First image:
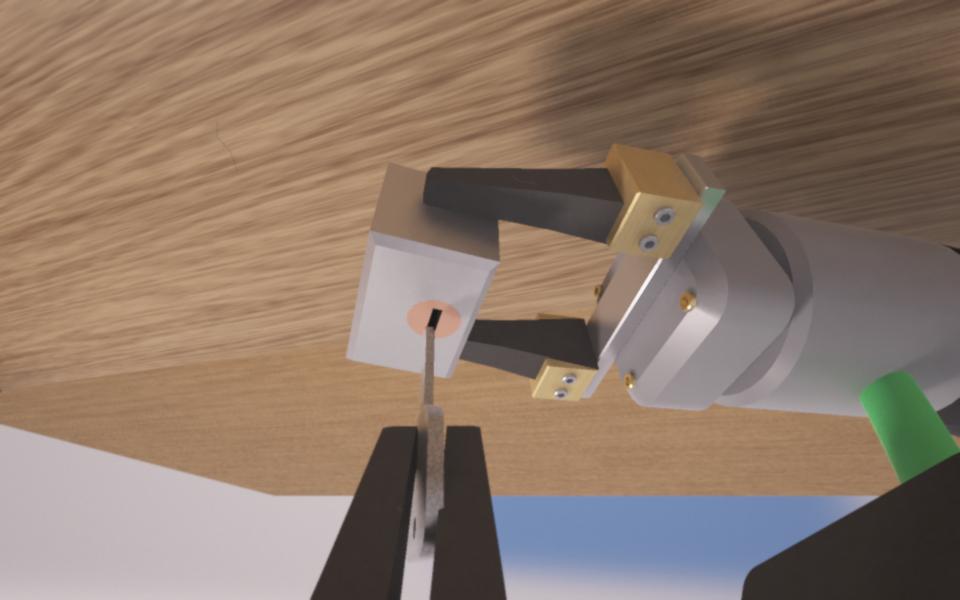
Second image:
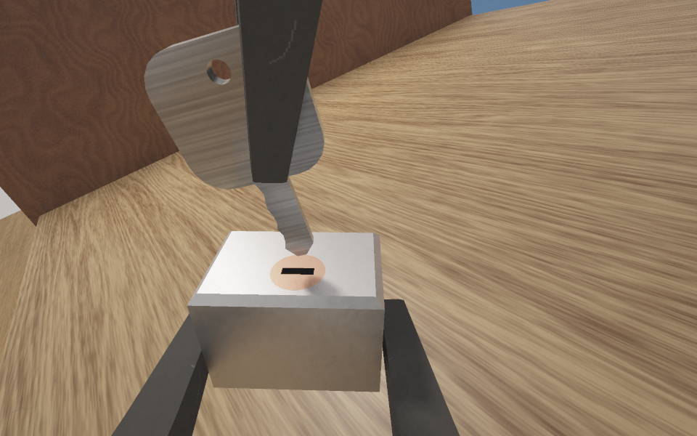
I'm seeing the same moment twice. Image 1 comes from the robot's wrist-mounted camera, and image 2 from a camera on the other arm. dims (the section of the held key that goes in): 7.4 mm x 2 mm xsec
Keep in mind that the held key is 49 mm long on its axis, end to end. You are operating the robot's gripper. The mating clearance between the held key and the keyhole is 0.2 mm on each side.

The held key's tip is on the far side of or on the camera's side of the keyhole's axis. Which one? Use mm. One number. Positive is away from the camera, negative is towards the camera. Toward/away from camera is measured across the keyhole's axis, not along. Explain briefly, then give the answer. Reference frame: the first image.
The first image: tip at [428, 329], keyhole at [434, 319]
The second image: tip at [302, 252], keyhole at [297, 271]
Let g be the gap along the axis, d the offset away from the first image's camera, and s the offset to the right in the first image
s ≈ -1.2 mm
In the first image it looks 2.3 mm out along the axis: 0.72 g + 0.69 d = 2.3
In the second image it looks 1.6 mm across the axis (right is positive): -1.0 d - 0.06 s = 1.6
Solving: g = 4.7 mm, d = -1.5 mm
Final answer: -1.5

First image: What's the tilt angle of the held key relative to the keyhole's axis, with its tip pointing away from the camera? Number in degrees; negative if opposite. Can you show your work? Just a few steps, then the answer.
If it were straight, the held key would be seen about 47° from end-on
It's seen about 62° from end-on
Its rear end leans 62 - 47 = 15° away from the camera, so its tip points towards the camera
Final answer: -15

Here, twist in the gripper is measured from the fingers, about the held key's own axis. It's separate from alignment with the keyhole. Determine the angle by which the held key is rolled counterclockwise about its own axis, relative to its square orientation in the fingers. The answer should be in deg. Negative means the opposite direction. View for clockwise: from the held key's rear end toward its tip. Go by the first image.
-16

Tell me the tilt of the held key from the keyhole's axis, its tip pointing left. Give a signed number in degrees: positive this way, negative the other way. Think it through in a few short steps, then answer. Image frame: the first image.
Tip at [428, 329]
30 mm back along its center line: [424, 457]
If it were straight, that would be at [415, 442]
The difference has a component of 10.4 px right
At about 5.03 px/mm, that's 10.4 / 5.03 = 2.1 mm
Its rear end leans asin(2.1 / 30) = 4° that way, so its tip points left
Final answer: 4
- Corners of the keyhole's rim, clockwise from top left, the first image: [432, 307], [442, 310], [435, 331], [425, 329]
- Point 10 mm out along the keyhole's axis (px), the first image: [431, 350]
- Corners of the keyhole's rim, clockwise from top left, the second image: [282, 267], [314, 268], [313, 274], [280, 274]
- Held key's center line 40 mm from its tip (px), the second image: [229, 88]
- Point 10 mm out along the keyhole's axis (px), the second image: [294, 237]
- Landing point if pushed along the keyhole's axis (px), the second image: [303, 267]
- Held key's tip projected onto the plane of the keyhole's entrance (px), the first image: [429, 315]

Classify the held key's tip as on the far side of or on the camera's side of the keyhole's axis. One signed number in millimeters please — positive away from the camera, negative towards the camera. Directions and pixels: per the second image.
1.1

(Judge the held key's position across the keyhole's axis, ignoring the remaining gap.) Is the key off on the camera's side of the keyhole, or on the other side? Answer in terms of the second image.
the other side
